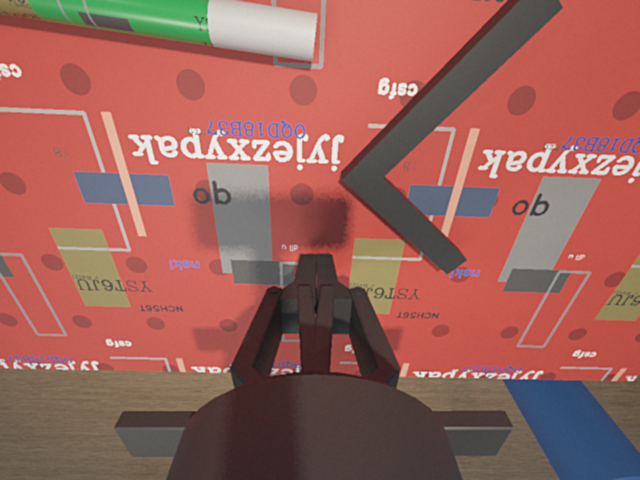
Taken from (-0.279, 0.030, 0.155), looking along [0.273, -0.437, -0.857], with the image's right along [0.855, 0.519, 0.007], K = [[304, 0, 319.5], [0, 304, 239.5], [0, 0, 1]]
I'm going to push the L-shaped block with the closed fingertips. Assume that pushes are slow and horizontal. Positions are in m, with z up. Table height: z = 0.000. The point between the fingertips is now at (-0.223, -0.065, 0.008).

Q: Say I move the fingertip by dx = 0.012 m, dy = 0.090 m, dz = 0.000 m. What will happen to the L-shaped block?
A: It slides along with almost no turn.
